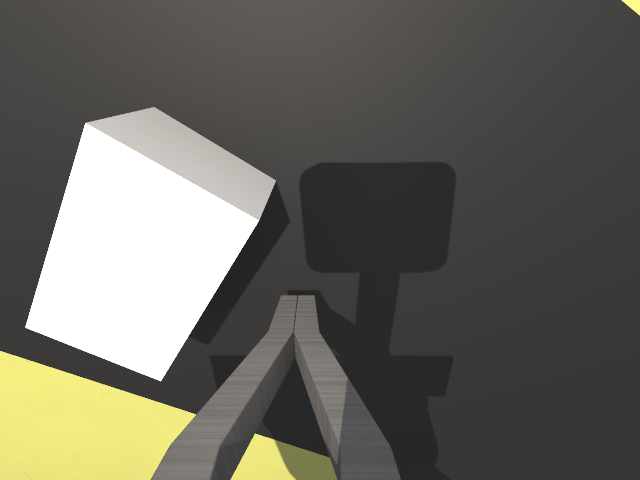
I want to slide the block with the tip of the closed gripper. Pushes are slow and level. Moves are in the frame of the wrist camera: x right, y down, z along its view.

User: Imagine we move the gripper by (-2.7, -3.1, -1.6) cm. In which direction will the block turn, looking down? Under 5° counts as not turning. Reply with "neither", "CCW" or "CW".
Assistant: CCW
